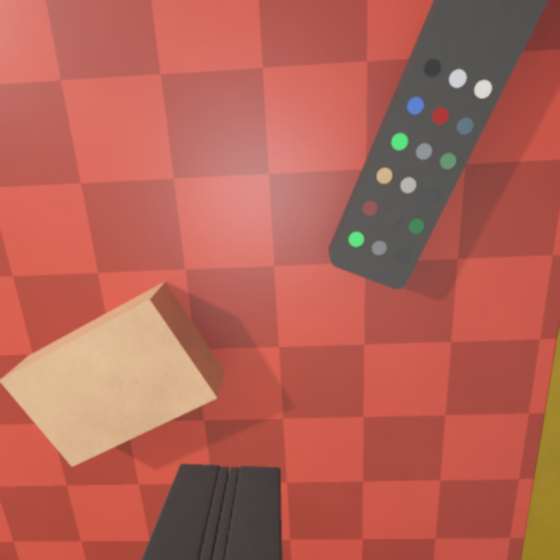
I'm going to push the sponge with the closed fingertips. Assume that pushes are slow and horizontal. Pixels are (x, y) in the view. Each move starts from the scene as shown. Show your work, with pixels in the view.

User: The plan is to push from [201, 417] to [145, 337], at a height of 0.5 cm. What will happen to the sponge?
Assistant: Center of mass: [117, 375]
Looking along the push, its line passes 2.2 cm right of the center of mass.
Pushing on the right turns it counterclockwise.
Answer: It slides, and turns counterclockwise by about 40° (seen from above).

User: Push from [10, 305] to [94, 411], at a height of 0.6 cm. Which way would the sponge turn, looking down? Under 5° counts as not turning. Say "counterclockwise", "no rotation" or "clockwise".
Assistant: Center of mass: [117, 375]
Looking along the push, its line passes 3.2 cm right of the center of mass.
Pushing on the right turns it counterclockwise.
Answer: counterclockwise

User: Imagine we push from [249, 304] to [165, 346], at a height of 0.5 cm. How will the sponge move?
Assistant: Center of mass: [117, 375]
The line of the push goes through the center of mass.
That leaves almost no lever to turn it.
Answer: It slides along with almost no turn.

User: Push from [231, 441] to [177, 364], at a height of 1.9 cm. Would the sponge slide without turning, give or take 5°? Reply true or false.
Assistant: Center of mass: [117, 375]
Looking along the push, its line passes 3.7 cm right of the center of mass.
Pushing on the right turns it counterclockwise.
Answer: false

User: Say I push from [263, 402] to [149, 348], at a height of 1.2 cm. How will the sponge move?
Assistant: Center of mass: [117, 375]
Looking along the push, its line passes 2.4 cm right of the center of mass.
Pushing on the right turns it counterclockwise.
Answer: It slides, and turns counterclockwise by about 25° (seen from above).
